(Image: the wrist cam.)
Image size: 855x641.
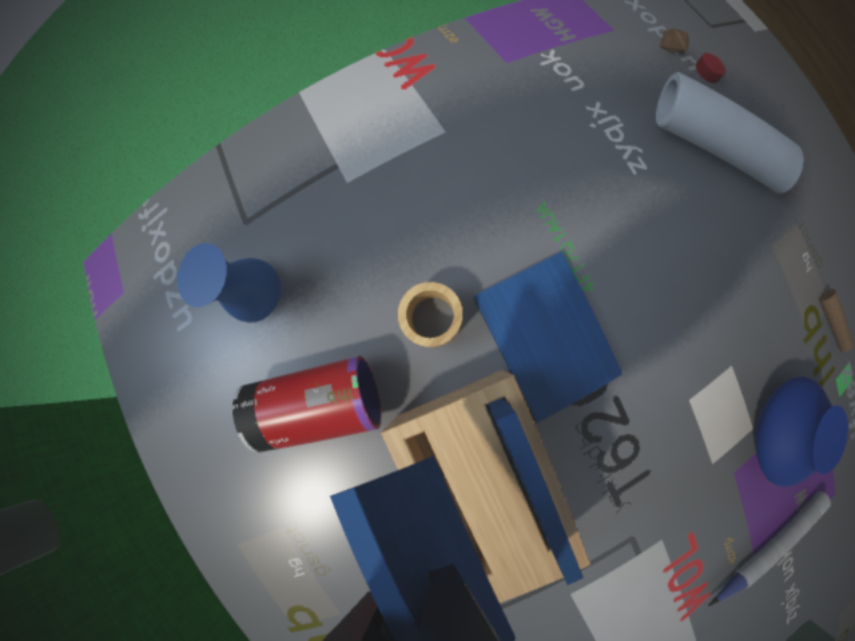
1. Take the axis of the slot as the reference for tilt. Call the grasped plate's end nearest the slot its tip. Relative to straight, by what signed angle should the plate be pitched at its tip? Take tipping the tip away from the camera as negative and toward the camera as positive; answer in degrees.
+7°
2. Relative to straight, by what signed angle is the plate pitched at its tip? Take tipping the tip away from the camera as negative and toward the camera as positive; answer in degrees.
-7°
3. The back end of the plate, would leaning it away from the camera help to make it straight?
Yes
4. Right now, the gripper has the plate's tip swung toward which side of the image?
Right
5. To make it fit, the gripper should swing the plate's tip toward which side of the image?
Left
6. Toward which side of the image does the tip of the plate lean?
Right
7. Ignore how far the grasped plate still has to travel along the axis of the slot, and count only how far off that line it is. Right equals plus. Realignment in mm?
-5.7 mm
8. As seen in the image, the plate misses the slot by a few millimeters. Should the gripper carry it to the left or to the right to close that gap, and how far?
To the left, 5.7 mm
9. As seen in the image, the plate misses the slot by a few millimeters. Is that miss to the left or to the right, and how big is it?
To the right, 5.7 mm
